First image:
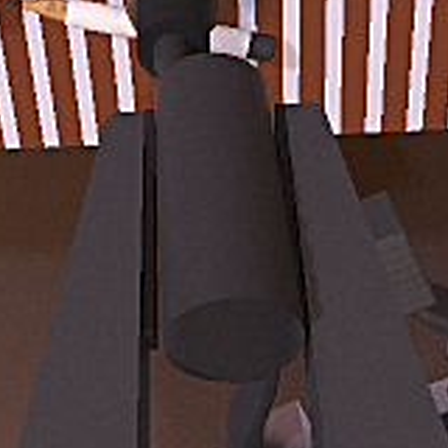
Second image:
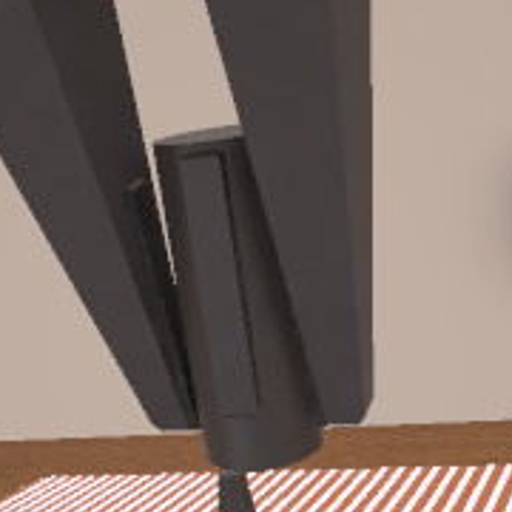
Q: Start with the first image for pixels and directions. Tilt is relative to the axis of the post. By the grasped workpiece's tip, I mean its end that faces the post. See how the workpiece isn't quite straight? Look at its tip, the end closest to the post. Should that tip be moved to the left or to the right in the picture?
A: Right

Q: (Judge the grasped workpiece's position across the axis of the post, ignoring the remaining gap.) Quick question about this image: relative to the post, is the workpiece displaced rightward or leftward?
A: It's displaced rightward.

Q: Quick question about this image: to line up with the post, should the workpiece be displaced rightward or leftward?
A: It should be displaced leftward.

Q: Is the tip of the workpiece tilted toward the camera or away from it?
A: toward

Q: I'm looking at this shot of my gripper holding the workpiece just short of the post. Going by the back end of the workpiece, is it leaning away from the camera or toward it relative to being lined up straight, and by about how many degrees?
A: Away from the camera, 8°
